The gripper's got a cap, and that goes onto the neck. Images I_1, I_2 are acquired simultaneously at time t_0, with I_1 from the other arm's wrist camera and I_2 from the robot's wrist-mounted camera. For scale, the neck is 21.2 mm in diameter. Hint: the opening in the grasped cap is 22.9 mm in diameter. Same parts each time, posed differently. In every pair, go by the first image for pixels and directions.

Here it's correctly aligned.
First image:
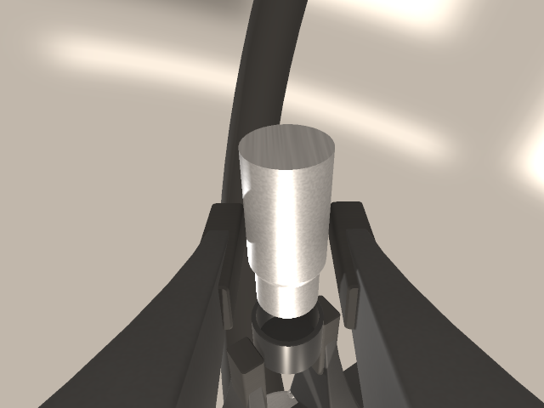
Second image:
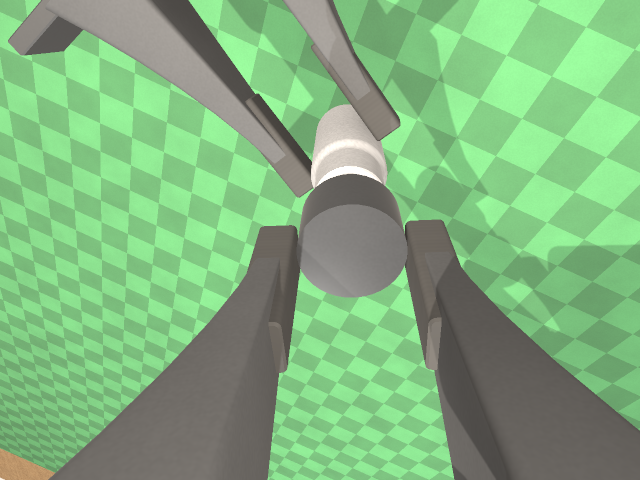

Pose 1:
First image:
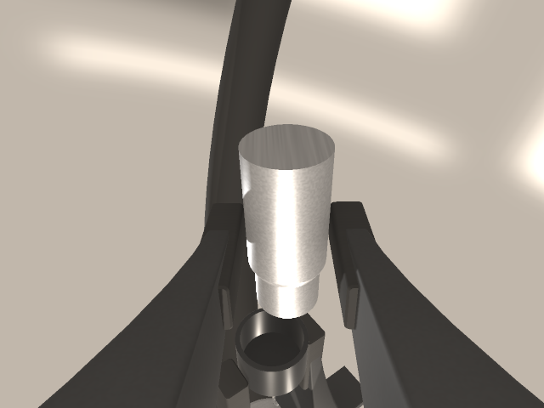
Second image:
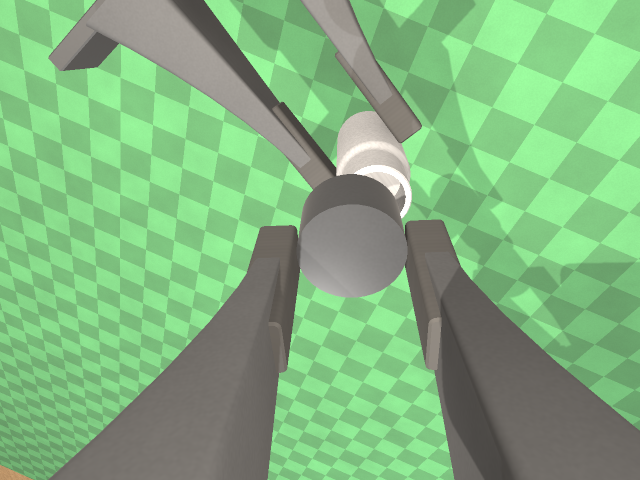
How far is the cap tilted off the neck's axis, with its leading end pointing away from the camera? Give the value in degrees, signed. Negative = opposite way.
-2
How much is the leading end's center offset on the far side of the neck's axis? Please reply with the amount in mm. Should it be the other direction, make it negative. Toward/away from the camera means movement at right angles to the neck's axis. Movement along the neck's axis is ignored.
-5.8
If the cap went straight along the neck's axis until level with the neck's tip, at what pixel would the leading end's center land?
(270, 307)

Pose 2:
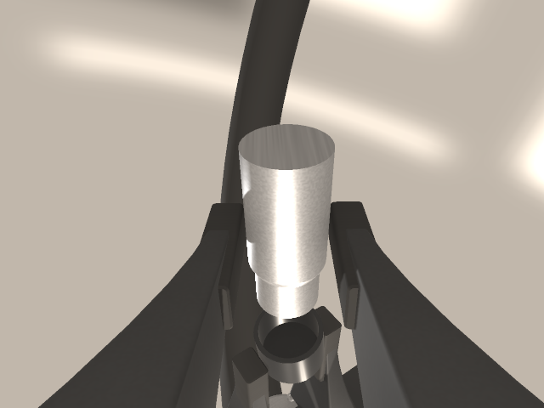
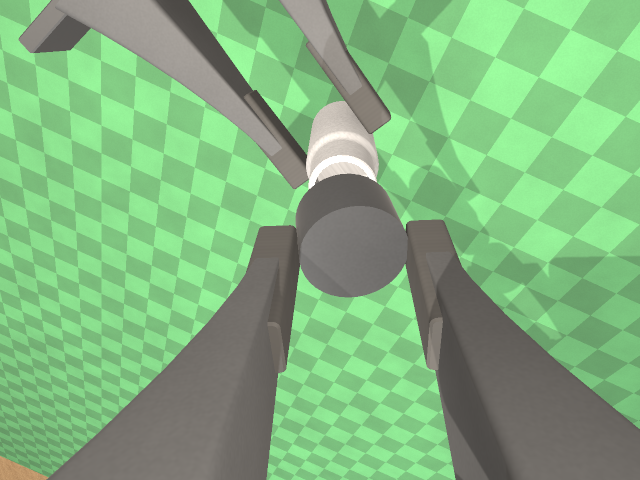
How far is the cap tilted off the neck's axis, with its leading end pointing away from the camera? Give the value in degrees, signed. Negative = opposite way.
-7
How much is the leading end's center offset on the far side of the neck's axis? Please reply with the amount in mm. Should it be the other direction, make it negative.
0.0
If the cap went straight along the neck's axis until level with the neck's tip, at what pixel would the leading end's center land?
(288, 293)

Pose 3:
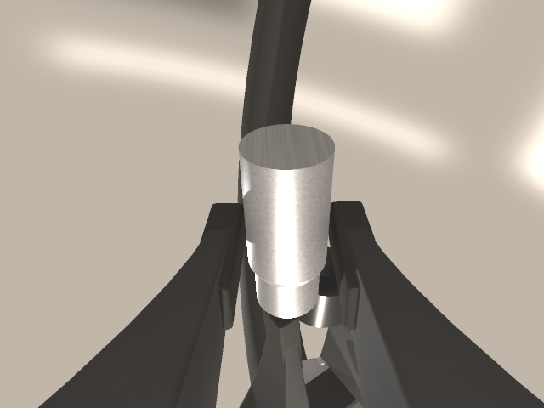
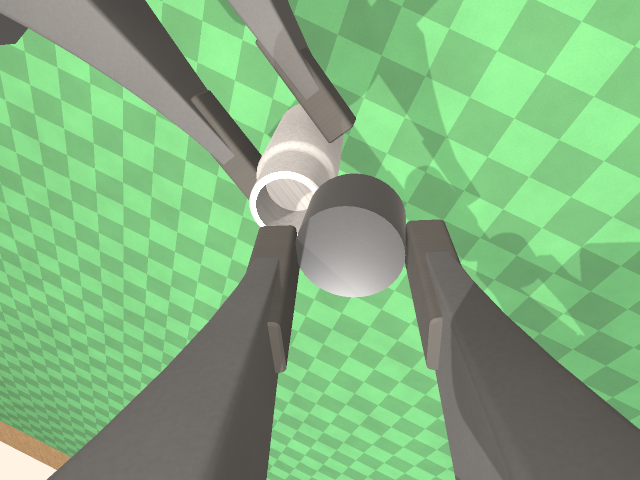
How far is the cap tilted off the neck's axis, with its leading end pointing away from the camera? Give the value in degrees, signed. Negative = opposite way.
2
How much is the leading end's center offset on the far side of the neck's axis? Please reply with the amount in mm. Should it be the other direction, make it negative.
13.9
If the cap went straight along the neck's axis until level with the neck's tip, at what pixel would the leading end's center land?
(324, 266)

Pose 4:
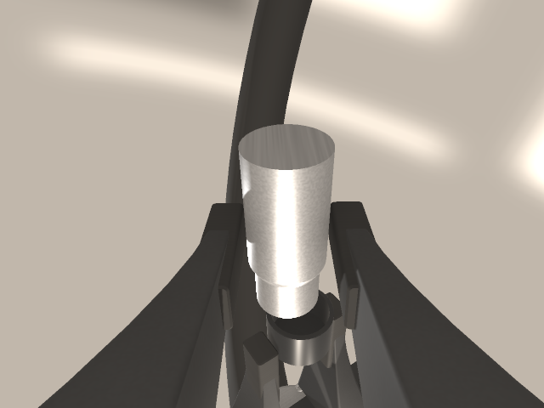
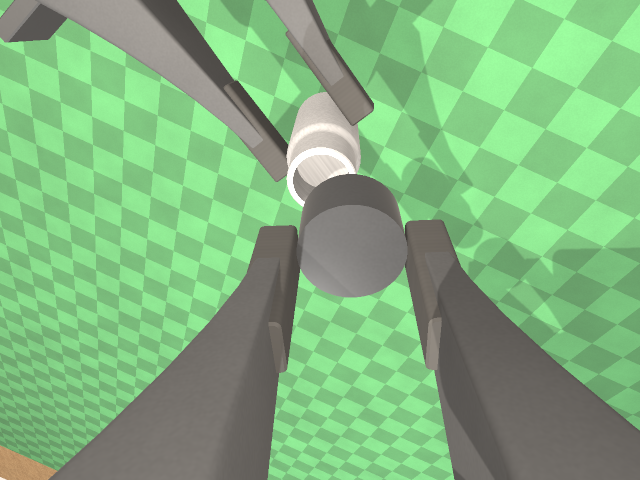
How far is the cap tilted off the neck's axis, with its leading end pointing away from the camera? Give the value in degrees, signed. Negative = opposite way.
0
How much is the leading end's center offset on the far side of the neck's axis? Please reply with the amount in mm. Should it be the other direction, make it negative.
7.5
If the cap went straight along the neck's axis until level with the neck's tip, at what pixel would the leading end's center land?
(300, 278)
